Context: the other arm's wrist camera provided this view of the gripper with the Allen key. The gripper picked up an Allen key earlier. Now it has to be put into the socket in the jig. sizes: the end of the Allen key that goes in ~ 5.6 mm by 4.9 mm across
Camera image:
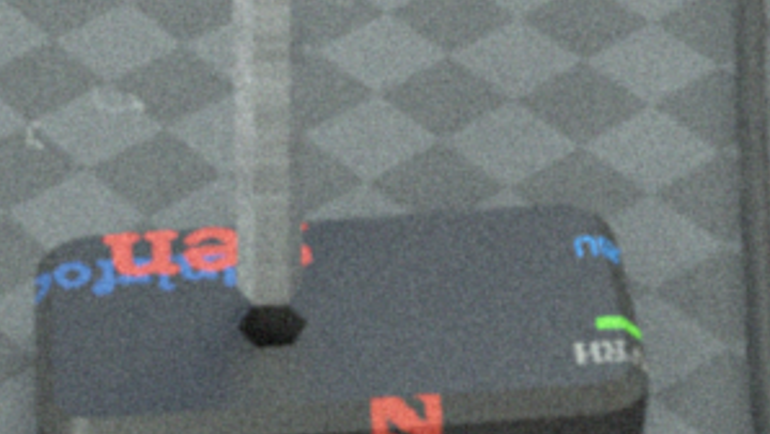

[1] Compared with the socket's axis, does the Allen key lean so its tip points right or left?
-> Left

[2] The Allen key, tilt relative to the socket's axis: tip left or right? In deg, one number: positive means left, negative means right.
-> 2

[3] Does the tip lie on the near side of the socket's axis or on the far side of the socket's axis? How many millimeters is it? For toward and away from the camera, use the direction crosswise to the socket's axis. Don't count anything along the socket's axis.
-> Far side, 2.3 mm

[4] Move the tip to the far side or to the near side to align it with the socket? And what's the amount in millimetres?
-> Near side, 2.3 mm

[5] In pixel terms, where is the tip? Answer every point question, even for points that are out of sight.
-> (269, 288)

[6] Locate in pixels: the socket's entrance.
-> (272, 325)

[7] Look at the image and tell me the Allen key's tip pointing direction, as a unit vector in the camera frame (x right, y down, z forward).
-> [0.00, 0.72, 0.70]

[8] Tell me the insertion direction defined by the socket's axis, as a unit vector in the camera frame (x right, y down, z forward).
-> [0.03, 0.73, 0.69]

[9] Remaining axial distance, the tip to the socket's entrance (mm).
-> 2.4 mm

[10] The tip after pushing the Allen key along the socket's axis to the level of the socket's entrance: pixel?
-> (270, 308)
